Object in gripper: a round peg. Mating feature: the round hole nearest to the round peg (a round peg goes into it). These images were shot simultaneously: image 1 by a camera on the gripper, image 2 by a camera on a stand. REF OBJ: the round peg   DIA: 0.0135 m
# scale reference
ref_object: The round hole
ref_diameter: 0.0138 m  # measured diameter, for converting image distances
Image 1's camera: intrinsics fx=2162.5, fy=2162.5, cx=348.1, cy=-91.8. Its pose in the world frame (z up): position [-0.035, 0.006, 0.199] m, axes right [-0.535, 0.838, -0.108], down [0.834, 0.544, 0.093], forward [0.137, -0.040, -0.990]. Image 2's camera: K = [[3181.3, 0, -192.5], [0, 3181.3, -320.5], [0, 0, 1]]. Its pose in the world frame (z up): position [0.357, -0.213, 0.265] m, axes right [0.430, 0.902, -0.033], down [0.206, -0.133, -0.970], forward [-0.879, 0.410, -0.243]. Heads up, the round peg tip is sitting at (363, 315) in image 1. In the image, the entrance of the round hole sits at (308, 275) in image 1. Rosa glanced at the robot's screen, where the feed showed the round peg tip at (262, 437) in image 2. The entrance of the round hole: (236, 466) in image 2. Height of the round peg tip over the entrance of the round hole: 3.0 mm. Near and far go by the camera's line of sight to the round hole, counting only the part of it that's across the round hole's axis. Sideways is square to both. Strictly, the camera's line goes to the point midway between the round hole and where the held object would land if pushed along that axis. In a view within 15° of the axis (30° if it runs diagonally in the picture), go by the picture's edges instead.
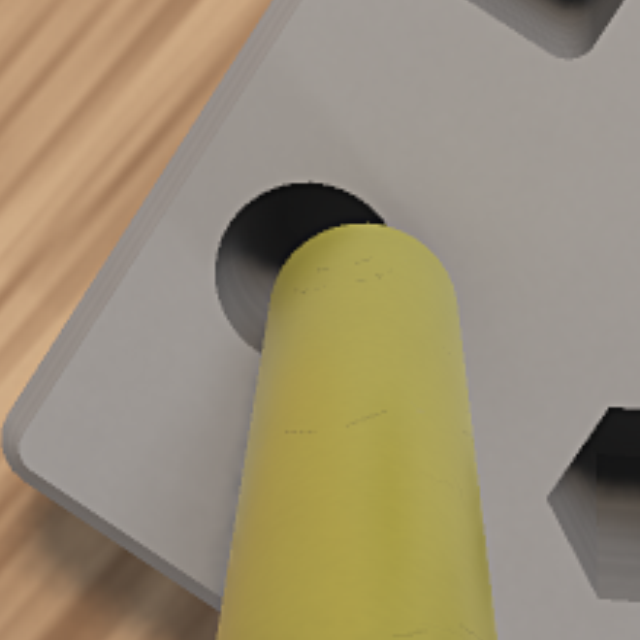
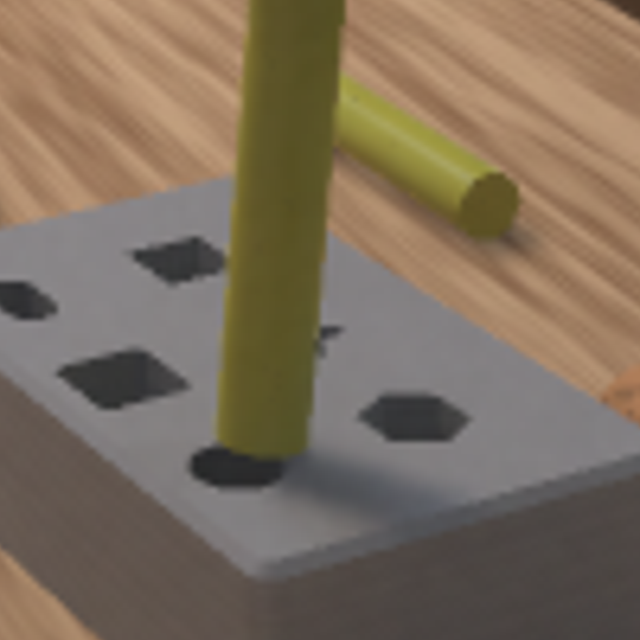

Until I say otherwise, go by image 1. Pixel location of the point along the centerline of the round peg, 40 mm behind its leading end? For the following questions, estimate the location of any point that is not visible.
(358, 554)

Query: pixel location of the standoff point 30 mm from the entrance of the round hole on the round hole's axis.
(244, 408)

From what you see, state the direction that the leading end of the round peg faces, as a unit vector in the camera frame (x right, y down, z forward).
[0.01, -0.13, 0.99]

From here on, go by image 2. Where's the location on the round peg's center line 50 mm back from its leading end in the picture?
(288, 100)

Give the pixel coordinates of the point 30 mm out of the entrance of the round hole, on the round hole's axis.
(236, 270)

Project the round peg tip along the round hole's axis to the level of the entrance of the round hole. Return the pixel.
(262, 457)

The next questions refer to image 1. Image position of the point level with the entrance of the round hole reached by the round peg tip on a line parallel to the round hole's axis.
(367, 303)

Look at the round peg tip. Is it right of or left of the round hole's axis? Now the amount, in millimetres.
right, 5 mm

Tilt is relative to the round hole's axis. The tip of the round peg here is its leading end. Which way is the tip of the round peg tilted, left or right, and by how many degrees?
Left, 6 degrees

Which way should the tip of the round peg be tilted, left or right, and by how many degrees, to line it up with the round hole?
Right, 6 degrees

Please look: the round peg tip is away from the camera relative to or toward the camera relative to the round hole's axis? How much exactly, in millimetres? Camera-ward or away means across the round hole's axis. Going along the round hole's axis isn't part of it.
0 mm

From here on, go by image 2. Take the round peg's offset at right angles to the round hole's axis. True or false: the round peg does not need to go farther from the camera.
True

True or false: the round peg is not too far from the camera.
False

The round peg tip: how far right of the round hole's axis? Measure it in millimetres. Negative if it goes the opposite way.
4

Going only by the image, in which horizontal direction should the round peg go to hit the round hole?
Leftward
